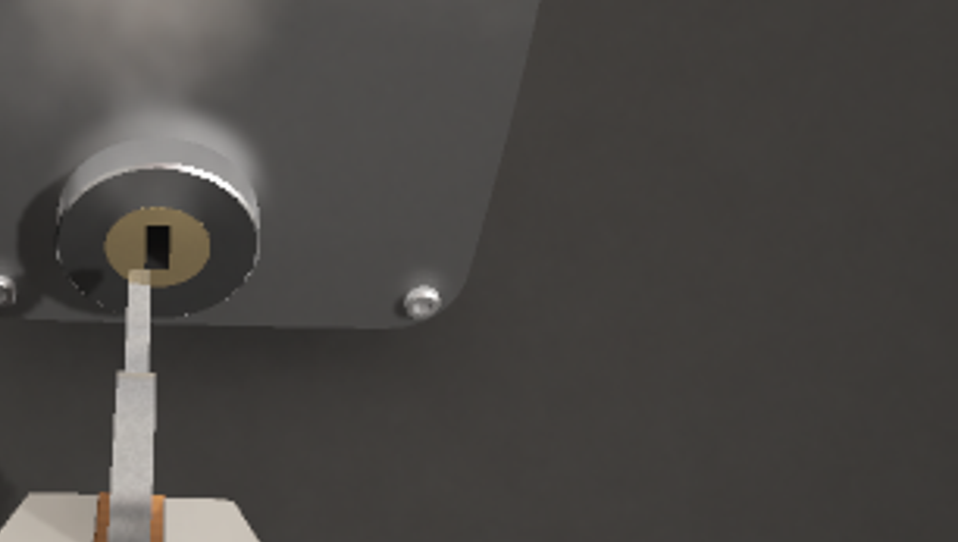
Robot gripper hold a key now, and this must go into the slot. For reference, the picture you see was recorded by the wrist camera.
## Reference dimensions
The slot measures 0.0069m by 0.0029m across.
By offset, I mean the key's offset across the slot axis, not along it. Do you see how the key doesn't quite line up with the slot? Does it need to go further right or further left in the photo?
It needs to go further right.
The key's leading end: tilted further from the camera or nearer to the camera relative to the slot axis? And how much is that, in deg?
further, 0.1 degrees
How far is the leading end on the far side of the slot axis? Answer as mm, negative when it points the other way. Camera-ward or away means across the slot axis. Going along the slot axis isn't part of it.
-0.4
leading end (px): (140,275)
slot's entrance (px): (157,248)
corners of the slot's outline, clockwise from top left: (146,225), (171,225), (168,269), (144,269)
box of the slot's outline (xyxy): [144, 225, 171, 269]
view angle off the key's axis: 42.9 degrees
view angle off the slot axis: 41.5 degrees
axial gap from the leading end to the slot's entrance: 5.2 mm
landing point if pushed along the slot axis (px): (140,244)
